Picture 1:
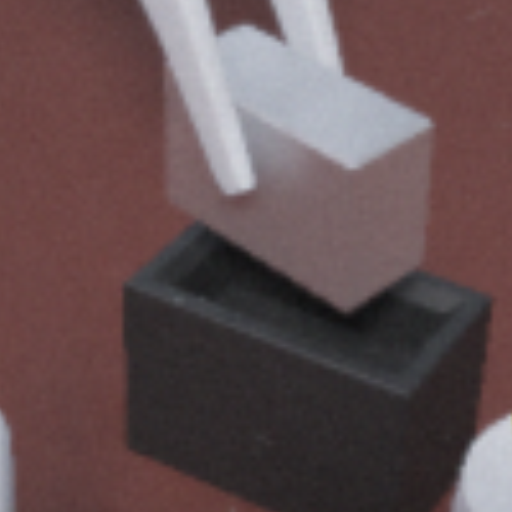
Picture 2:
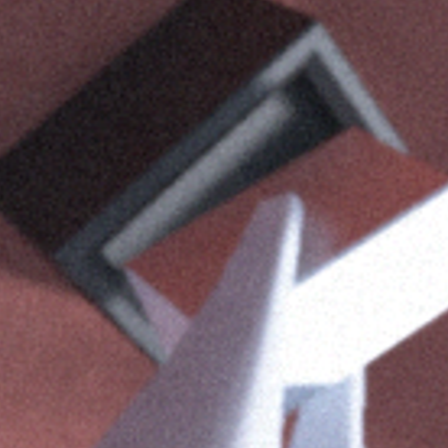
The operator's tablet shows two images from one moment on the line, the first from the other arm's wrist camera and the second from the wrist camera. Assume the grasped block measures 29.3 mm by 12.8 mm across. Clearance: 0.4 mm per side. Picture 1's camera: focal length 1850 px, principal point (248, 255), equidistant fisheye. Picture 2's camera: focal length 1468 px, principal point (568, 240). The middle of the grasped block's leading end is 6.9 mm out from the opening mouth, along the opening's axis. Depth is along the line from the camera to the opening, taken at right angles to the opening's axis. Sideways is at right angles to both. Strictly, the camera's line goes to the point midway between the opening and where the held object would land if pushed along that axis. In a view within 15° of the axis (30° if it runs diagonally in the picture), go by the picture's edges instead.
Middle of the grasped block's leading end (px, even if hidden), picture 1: (292, 234)
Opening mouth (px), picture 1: (308, 288)
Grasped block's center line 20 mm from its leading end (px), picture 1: (296, 90)
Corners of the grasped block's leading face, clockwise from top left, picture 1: (174, 204), (244, 165), (416, 266), (346, 311)
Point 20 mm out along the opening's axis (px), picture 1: (315, 145)
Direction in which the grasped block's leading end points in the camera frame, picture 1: [-0.01, 0.79, 0.61]
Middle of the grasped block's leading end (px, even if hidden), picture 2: (260, 238)
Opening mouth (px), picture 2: (246, 203)
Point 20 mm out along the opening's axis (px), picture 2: (337, 262)
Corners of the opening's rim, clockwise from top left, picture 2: (108, 256), (312, 71), (371, 155), (181, 334)
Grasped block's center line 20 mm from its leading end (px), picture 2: (359, 307)
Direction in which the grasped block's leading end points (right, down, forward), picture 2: [-0.64, -0.34, 0.69]
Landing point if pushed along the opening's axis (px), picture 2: (231, 218)
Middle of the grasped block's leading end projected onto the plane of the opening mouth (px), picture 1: (290, 281)
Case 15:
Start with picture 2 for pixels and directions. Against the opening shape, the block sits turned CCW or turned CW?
CW
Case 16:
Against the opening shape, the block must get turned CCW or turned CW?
CCW
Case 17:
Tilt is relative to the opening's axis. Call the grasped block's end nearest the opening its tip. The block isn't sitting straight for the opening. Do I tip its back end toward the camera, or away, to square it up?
Toward
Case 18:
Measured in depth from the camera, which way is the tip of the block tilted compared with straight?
Toward the camera
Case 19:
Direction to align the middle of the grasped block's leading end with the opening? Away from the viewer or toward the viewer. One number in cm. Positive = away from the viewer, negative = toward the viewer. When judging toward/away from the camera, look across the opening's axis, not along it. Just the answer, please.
0.05
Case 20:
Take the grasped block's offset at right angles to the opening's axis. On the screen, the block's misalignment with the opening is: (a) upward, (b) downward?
(b) downward
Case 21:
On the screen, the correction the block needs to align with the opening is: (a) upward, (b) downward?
(a) upward
